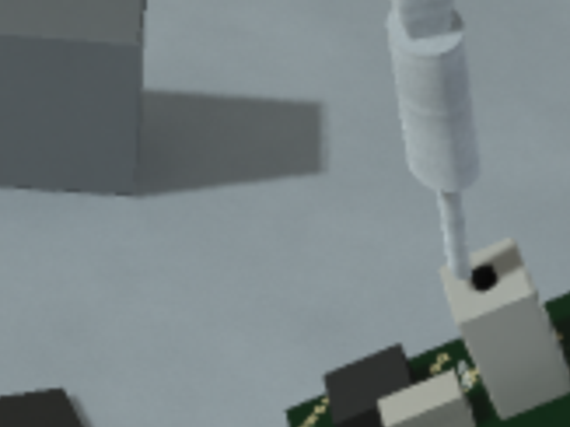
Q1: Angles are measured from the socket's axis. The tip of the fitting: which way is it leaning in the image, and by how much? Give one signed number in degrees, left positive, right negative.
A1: 14°

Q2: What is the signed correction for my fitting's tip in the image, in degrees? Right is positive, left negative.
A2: 14°

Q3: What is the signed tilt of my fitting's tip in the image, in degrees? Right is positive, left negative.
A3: -14°

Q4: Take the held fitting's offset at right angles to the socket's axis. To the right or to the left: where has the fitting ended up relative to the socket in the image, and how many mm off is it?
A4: To the left, 2 mm

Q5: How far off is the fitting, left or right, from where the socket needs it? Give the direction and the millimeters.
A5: 2 mm left
